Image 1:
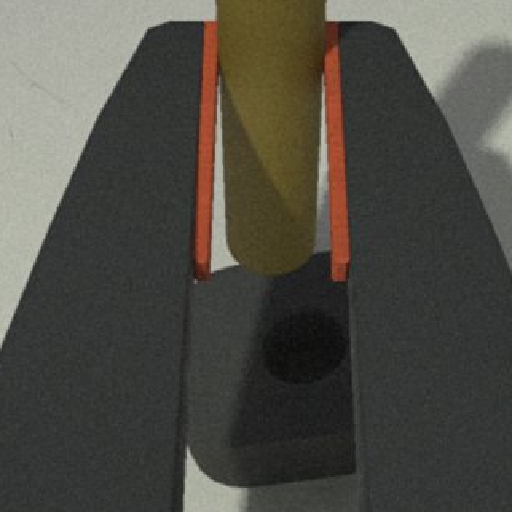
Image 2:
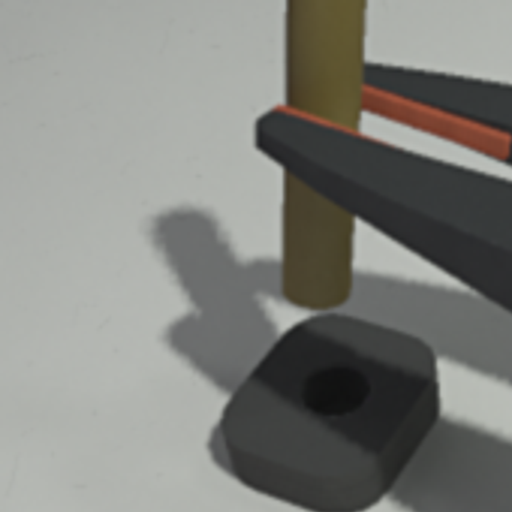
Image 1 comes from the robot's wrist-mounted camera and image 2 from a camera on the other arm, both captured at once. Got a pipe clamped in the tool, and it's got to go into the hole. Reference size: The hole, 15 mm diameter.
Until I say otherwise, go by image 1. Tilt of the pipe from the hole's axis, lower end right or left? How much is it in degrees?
Left, 9°
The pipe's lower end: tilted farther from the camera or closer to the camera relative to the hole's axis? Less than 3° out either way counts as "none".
Farther
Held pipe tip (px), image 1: [271, 237]
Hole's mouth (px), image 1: [302, 345]
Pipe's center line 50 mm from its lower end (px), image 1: [271, 7]
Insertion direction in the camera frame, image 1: [0.18, 0.73, 0.65]
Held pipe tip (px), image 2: [316, 289]
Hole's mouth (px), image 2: [335, 389]
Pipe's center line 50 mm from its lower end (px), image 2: [324, 62]
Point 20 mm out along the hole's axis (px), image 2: [323, 322]
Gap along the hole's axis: 29.1 mm
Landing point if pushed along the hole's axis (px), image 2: [334, 389]
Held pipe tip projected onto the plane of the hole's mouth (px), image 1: [301, 344]
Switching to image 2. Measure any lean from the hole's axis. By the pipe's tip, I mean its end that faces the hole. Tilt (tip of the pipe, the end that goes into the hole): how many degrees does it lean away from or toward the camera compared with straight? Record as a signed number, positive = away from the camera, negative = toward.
-5°
